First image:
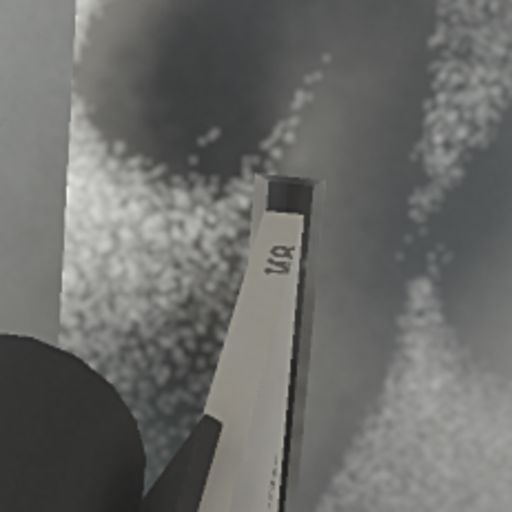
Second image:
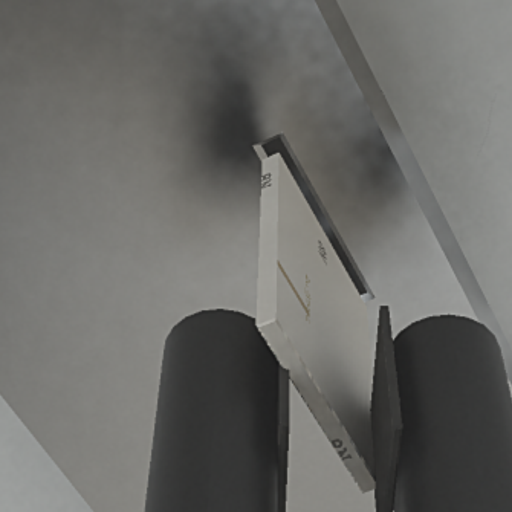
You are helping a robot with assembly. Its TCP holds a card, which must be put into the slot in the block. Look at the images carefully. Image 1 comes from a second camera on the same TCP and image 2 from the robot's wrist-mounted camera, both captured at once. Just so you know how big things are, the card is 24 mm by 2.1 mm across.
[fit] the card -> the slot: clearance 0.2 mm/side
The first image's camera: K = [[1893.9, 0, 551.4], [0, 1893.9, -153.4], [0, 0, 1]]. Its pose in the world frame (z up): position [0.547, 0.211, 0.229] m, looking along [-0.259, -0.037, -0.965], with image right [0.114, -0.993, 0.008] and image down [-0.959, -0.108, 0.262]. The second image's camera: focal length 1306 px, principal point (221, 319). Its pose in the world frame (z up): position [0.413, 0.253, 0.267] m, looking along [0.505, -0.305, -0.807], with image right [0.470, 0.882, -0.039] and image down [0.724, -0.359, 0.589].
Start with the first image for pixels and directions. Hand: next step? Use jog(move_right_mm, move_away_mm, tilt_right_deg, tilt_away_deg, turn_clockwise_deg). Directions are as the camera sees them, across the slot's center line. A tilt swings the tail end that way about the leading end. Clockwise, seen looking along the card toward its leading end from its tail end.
jog(0.0, 0.0, 0, 0, 0)
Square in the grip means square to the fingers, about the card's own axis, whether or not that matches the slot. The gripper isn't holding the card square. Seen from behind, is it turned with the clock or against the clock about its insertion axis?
It's turned against the clock.
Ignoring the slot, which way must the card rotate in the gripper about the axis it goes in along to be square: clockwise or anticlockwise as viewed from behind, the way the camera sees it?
clockwise
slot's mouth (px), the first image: (272, 387)
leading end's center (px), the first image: (267, 410)
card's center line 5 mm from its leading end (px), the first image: (254, 463)
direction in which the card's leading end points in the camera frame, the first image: [-0.01, -0.26, 0.96]
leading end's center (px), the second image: (316, 235)
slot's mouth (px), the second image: (316, 224)
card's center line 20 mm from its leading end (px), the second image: (319, 337)
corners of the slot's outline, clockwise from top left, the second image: (260, 148), (279, 139), (367, 295), (349, 303)
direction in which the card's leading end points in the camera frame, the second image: [0.04, -0.59, 0.81]
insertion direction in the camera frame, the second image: [0.04, -0.59, 0.81]
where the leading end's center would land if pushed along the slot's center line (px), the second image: (316, 224)
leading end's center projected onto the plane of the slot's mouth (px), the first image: (273, 387)
